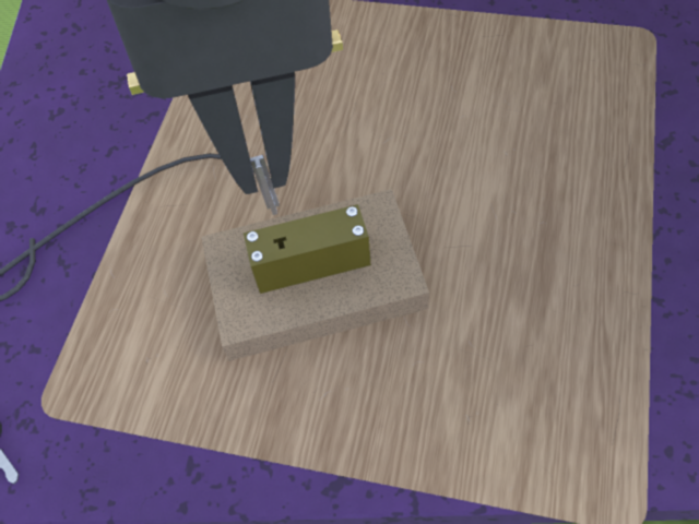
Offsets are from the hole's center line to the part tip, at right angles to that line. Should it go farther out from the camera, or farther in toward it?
Farther in toward the camera, 3.6 mm.

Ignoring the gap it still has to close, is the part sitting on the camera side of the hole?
No

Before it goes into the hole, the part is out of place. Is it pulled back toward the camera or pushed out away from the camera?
Pushed out

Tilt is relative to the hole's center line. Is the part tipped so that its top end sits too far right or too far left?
left

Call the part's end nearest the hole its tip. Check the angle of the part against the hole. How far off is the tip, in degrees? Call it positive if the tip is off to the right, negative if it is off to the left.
+3°

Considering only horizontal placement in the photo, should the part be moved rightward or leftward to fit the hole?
It should be moved leftward.

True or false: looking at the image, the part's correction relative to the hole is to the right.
False

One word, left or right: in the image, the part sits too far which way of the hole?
right
